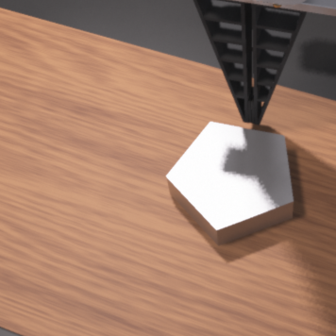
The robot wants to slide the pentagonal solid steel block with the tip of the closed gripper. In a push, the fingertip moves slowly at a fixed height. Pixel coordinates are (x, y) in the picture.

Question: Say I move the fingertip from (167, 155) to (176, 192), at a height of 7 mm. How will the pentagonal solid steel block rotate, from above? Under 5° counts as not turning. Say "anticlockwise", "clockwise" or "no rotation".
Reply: anticlockwise
